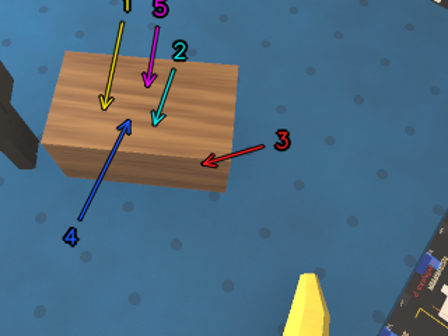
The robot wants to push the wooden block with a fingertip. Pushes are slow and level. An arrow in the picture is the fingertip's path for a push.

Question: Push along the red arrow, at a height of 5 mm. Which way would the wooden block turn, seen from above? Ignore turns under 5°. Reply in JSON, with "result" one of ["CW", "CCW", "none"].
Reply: {"result": "CW"}
